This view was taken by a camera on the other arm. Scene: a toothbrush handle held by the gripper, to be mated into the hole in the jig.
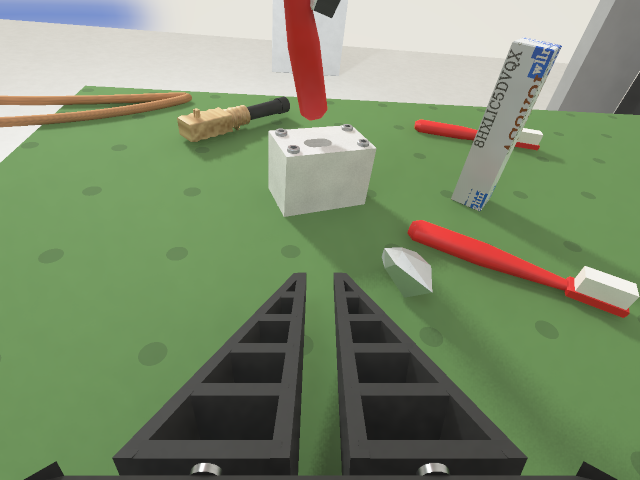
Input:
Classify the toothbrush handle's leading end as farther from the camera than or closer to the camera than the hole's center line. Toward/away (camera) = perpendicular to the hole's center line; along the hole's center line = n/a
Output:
Farther
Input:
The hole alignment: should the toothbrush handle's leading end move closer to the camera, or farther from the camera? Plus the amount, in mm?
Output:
Closer, 10.6 mm
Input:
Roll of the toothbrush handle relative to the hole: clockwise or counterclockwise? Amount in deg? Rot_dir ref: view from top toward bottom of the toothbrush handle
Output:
Clockwise, 13°
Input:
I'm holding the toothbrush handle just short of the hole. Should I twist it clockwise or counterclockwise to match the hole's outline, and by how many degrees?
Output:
Counterclockwise, 13 degrees.
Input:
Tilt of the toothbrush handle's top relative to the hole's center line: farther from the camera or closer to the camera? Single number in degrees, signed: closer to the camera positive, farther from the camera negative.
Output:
17
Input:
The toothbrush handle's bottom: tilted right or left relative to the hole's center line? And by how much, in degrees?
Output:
Right, 11°
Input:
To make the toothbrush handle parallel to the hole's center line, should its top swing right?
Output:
Yes
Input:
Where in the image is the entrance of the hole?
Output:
(318, 142)
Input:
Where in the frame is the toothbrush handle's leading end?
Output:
(314, 116)
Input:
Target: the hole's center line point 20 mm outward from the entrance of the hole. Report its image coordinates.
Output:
(321, 105)
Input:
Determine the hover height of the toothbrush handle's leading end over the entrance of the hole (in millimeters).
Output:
9.9 mm
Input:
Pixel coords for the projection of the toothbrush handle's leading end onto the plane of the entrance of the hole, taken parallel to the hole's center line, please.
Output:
(313, 134)
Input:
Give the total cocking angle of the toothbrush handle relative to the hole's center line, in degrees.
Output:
21°
